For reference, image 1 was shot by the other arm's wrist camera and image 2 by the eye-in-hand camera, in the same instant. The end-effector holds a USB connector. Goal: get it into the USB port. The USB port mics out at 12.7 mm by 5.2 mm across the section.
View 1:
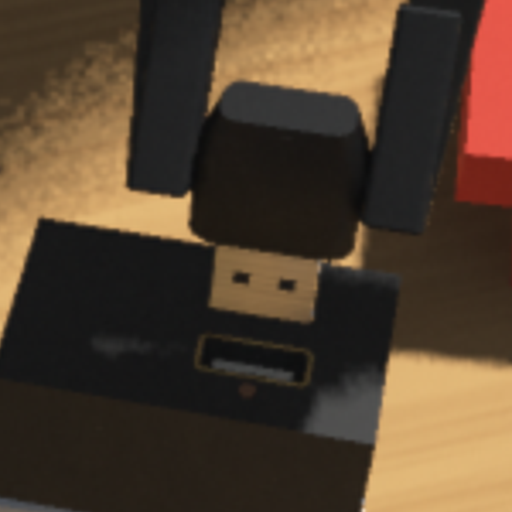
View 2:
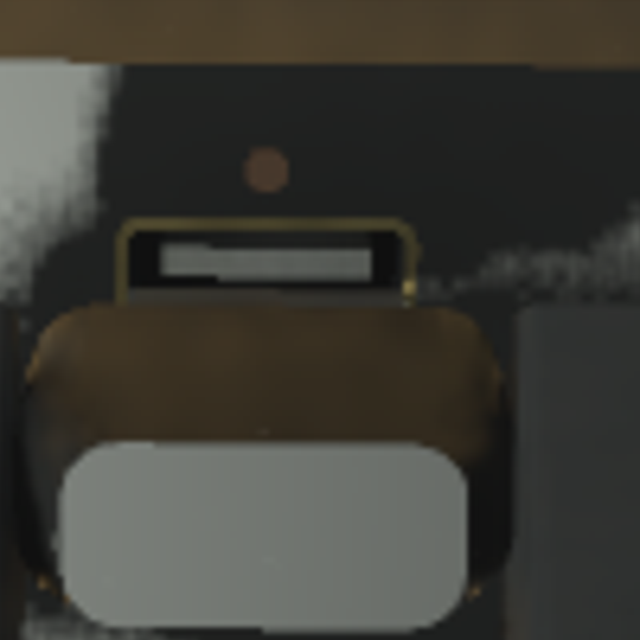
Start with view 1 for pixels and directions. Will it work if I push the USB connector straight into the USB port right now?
Yes. It's lined up and straight, so slide it straight in.
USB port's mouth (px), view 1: (253, 360)
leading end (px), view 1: (262, 303)
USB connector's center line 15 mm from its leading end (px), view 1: (275, 208)
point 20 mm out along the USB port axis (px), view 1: (271, 239)
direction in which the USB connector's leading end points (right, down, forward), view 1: [0.02, 0.68, 0.73]
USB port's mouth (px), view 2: (266, 285)
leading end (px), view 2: (265, 338)
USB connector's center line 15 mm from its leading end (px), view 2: (265, 429)
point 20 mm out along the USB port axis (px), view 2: (265, 395)
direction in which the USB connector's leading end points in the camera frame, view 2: [0.00, -0.33, 0.94]
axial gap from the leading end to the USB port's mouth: 9 mm
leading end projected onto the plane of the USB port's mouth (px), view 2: (266, 289)
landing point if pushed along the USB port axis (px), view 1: (254, 359)
